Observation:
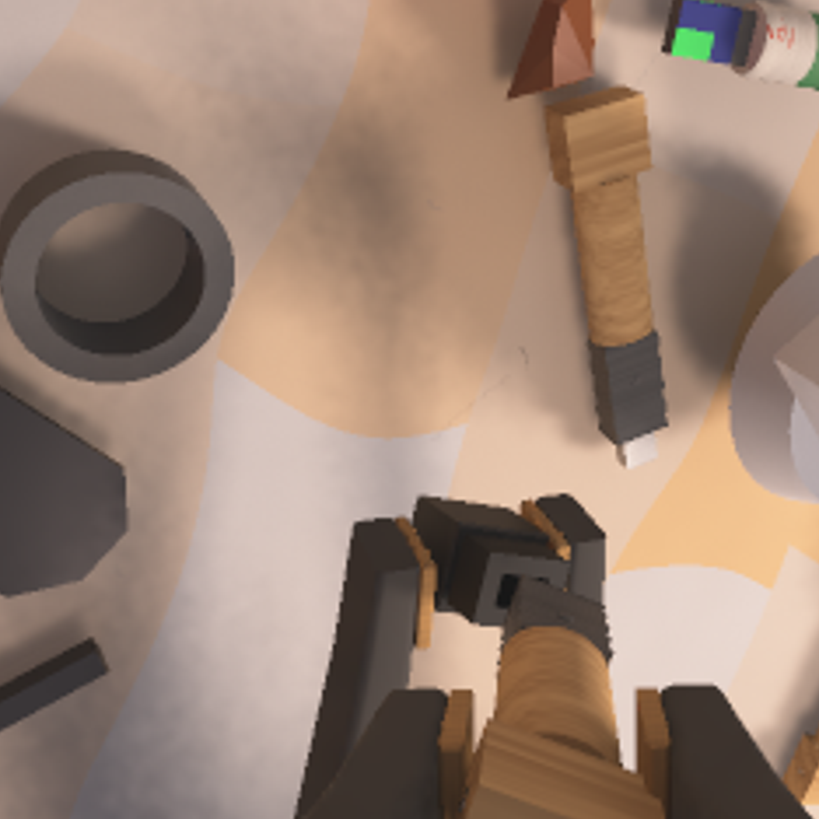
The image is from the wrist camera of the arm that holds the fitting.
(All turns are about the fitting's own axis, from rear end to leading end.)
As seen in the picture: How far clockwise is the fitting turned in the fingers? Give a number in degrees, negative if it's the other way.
+21
